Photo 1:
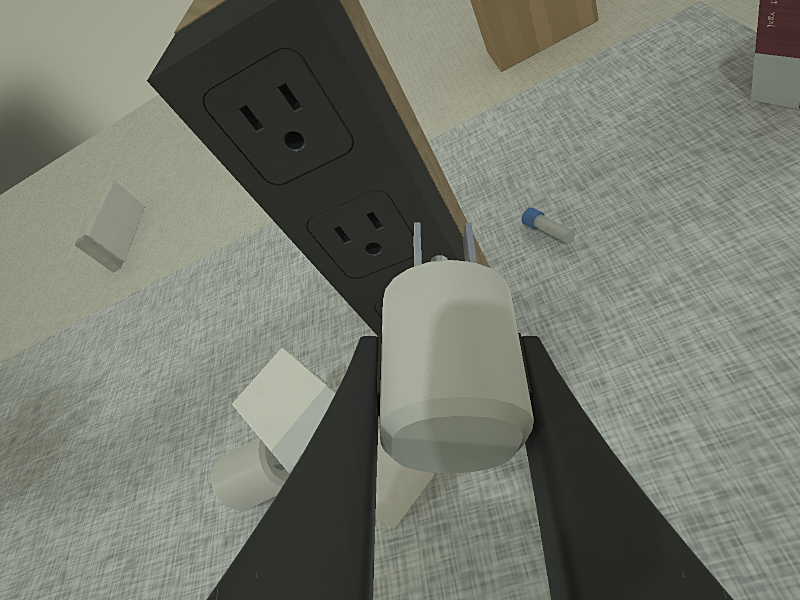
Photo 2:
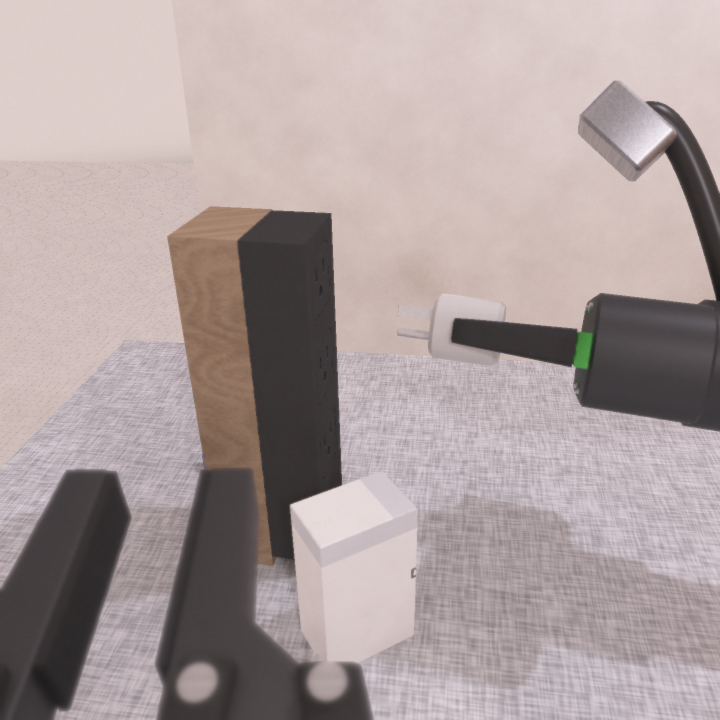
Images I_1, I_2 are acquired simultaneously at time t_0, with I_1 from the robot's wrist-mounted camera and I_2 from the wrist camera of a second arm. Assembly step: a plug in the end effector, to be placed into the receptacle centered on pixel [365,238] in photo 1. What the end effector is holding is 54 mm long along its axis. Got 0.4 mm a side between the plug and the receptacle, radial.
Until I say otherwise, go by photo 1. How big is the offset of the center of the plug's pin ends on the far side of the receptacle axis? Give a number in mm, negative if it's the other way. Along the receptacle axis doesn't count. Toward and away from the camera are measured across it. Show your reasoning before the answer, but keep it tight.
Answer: Photo 1: tip at (440, 244), receptacle at (365, 238)
Photo 2: tip at (399, 320), receptacle at (324, 366)
Let g be the gap along the axis, d the offset away from photo 1's camera, and s the offset to the right in photo 1
s ≈ 22.1 mm
In photo 1 it looks 2.1 mm out along the axis: 0.66 g + 0.74 d - 0.07 s = 2.1
In photo 2 it looks 37.2 mm out along the axis: 0.97 g + 0.04 d + 0.24 s = 37.2
Solving: g = 33.9 mm, d = -25.3 mm
Answer: -25.3
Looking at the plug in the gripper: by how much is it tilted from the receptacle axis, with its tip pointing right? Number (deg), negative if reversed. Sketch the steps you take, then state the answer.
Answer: Tip at (440, 244)
50 mm back along its center line: (453, 426)
If it were straight, that would be at (472, 419)
The difference has a component of 18.6 px left
At about 5.1 px/mm, that's 18.6 / 5.1 = 3.6 mm
Its rear end leans asin(3.6 / 50) = 4° that way, so its tip points right
Answer: 4
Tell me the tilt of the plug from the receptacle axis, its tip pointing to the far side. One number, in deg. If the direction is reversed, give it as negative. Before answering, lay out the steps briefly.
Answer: Tip at (440, 244)
50 mm back along its center line: (453, 426)
If it were straight, that would be at (472, 419)
The difference has a component of 6.1 px to the far side
At about 2.34 px/mm, that's 6.1 / 2.34 = 2.6 mm
Its rear end leans asin(2.6 / 50) = 3° that way, so its tip points to the near side
Answer: -3
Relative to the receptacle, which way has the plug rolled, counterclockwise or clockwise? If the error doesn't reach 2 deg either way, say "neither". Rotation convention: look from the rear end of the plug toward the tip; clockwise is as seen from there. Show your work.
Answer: Across its tip, its midline runs from (413, 244) to (467, 244)
Matched to the receptacle, that would run from (415, 252) to (466, 236)
So it's rolled about 26° clockwise
Answer: clockwise
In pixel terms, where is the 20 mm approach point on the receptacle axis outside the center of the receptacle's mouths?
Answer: (366, 280)
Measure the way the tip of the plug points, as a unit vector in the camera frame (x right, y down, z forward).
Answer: [0.00, -0.79, 0.61]
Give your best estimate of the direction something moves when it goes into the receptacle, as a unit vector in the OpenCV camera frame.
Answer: [-0.07, -0.75, 0.65]
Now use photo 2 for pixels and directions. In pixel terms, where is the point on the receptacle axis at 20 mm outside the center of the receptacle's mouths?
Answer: (362, 369)
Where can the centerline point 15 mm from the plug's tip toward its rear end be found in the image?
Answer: (426, 324)
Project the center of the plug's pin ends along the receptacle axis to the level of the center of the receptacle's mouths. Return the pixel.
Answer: (337, 315)
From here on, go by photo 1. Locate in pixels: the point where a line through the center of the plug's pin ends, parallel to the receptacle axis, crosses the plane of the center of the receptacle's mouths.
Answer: (426, 170)
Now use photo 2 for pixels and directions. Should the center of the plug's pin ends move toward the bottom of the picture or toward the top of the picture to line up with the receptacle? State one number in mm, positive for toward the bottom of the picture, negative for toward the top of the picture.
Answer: 27.4
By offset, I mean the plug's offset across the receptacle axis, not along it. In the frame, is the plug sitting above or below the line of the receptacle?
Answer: Above
